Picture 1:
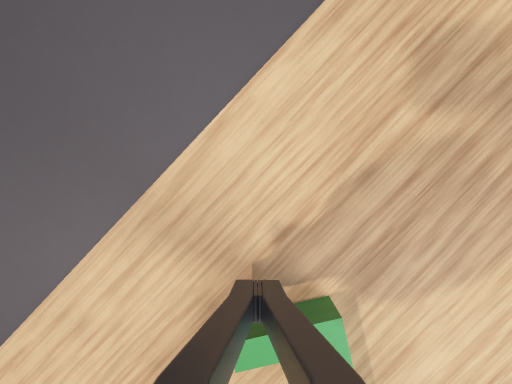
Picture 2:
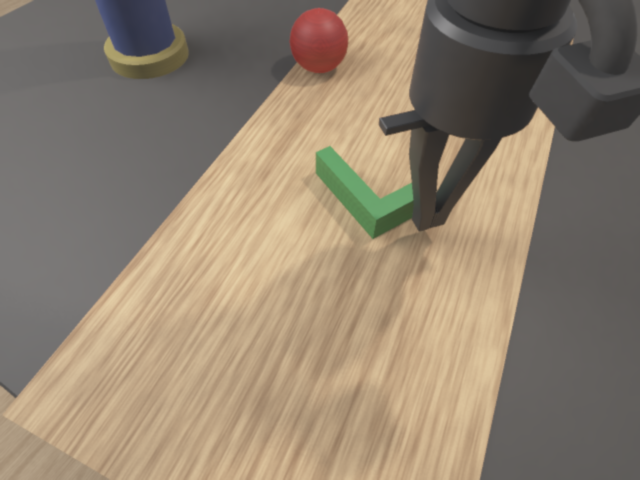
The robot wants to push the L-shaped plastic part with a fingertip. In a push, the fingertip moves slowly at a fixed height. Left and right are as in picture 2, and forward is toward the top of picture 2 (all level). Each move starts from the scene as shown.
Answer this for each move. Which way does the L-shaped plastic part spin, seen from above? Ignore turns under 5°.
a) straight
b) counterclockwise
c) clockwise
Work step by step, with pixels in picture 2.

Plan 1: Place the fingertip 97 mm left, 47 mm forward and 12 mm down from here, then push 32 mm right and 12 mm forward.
Center of mass: (367, 195)
Path: (307, 188) to (343, 178)
Looking along the push, its line passes 32 mm left of the center of mass.
Pushing on the left turns it clockwise.
Answer: c

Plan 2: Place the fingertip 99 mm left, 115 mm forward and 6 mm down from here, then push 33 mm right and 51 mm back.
Center of mass: (367, 195)
Path: (306, 130) to (342, 168)
The line of the push goes through the center of mass.
That leaves almost no lever to turn it.
Answer: a
